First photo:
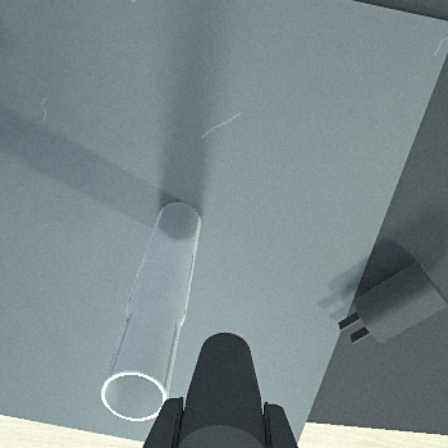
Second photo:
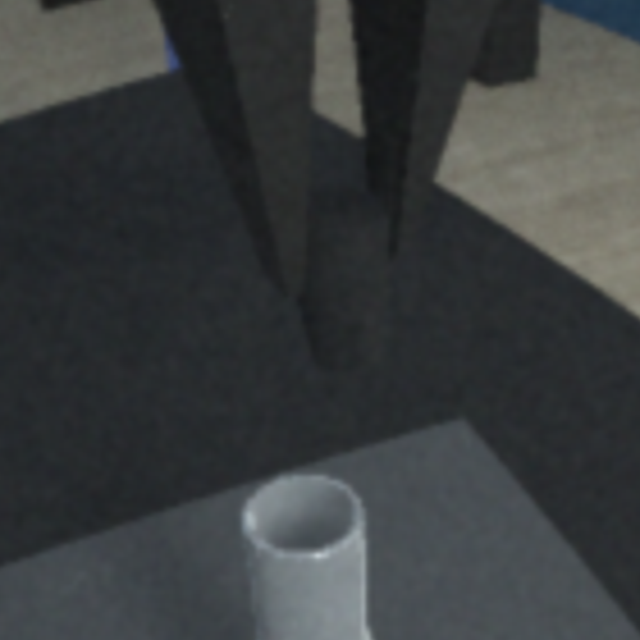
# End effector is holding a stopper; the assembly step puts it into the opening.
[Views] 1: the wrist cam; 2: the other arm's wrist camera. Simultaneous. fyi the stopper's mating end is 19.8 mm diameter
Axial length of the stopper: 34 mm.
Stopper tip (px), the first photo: (225, 354)
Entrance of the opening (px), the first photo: (133, 397)
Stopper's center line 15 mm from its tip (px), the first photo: (224, 394)
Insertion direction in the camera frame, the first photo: [0.05, -0.33, 0.94]
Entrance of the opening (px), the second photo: (302, 513)
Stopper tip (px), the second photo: (348, 352)
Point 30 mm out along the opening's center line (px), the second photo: (292, 388)
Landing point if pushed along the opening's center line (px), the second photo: (349, 381)
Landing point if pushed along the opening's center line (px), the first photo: (226, 334)

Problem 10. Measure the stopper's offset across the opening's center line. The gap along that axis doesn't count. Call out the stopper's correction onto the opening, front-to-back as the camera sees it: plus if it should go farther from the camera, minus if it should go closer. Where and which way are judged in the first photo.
+33.6 mm

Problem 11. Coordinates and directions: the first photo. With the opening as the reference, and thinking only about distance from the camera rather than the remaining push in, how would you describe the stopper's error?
Closer to the camera than the target

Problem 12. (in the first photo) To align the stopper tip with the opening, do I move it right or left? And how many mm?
27.1 mm left

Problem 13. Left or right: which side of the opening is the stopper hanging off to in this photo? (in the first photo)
right

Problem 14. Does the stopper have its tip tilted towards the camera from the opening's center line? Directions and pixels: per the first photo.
No
